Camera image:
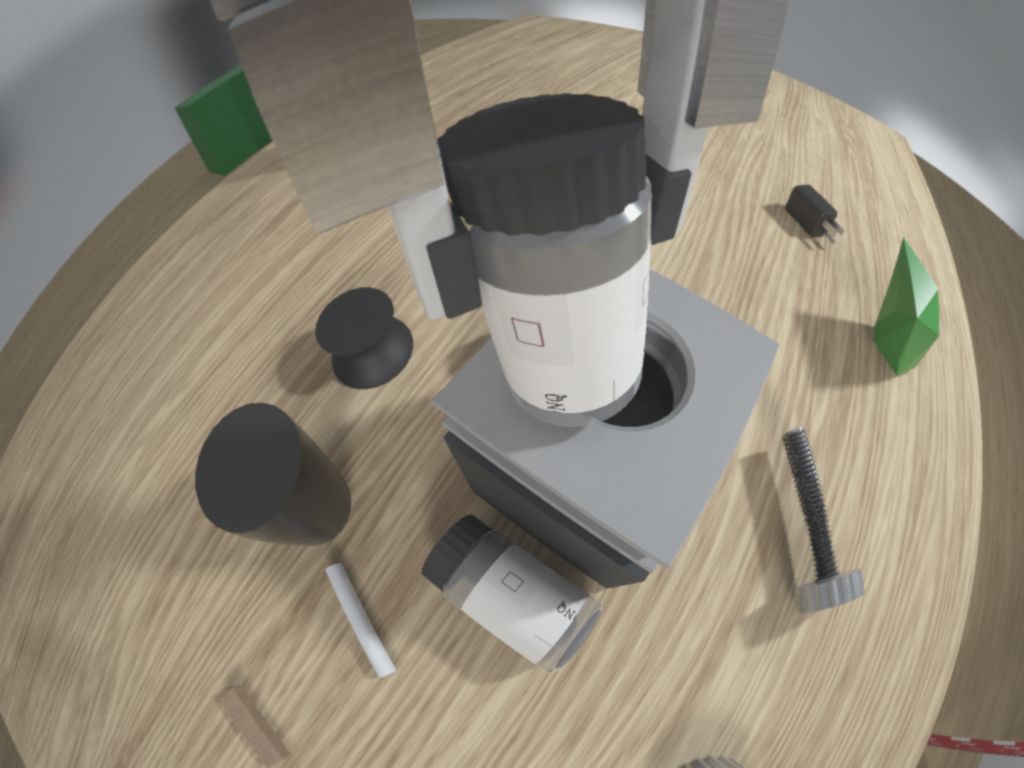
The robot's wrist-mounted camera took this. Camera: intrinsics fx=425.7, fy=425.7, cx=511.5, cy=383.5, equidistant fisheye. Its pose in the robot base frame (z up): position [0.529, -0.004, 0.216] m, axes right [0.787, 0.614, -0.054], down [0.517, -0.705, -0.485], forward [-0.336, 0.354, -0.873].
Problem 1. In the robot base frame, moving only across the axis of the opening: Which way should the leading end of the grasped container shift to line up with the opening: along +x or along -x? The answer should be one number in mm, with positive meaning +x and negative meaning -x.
10.2
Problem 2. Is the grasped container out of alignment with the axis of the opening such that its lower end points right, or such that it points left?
right
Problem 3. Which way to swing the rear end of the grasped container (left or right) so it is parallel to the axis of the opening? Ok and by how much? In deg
9 deg right
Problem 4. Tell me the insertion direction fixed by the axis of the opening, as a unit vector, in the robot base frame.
[0.00, 0.00, -1.00]
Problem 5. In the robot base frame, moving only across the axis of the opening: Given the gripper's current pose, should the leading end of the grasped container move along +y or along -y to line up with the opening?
+y
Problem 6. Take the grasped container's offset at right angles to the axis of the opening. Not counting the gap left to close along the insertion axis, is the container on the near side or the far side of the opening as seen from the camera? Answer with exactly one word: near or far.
near
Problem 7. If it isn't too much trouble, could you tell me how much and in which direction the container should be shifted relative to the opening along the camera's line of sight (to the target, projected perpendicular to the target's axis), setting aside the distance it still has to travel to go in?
9.2 mm away from the camera
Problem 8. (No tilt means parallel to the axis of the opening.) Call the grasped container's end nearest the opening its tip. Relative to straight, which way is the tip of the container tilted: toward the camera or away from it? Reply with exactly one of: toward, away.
toward
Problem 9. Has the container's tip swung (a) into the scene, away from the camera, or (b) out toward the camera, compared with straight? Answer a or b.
b
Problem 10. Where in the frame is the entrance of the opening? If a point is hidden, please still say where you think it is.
(625, 363)
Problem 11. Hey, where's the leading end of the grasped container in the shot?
(574, 371)
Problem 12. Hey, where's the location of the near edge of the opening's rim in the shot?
(612, 422)
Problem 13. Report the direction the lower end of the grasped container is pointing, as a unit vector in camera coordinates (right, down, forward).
[0.19, 0.57, 0.80]
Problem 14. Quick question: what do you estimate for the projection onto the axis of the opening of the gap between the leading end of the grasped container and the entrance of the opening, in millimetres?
3.2
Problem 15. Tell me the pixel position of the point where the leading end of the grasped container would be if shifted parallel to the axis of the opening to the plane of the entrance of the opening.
(573, 376)
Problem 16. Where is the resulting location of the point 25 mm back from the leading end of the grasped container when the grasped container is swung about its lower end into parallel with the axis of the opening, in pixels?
(581, 319)
